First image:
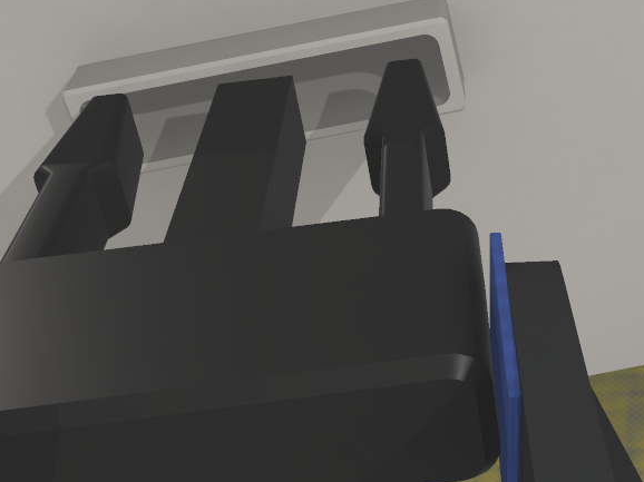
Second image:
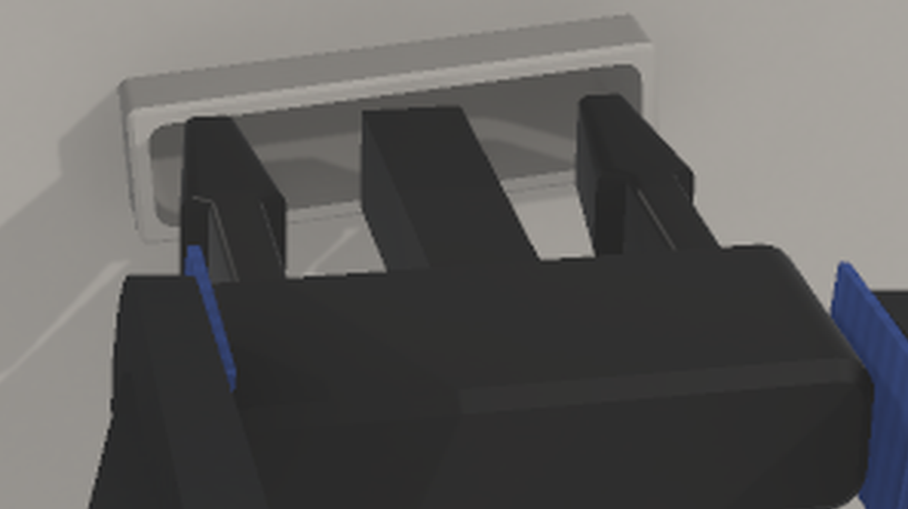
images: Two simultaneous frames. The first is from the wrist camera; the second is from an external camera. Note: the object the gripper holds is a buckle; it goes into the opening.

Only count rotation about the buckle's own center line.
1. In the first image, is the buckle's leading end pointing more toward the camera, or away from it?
Away
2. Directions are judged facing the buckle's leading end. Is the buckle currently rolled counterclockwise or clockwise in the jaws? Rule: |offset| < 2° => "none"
Clockwise
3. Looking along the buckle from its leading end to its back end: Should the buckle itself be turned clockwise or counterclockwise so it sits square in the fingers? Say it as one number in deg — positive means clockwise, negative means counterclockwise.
-6
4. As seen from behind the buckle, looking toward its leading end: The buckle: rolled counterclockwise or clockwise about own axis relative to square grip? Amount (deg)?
Counterclockwise, 6°
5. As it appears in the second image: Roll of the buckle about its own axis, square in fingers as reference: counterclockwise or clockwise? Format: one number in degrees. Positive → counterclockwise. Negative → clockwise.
6
